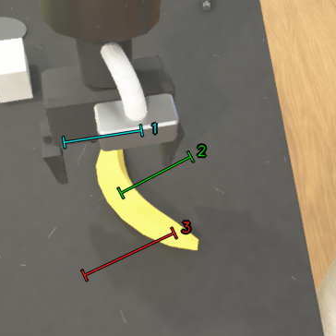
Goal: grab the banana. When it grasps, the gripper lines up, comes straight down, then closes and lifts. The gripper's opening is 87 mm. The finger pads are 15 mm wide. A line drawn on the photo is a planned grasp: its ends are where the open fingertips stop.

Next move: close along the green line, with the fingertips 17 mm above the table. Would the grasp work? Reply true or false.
false
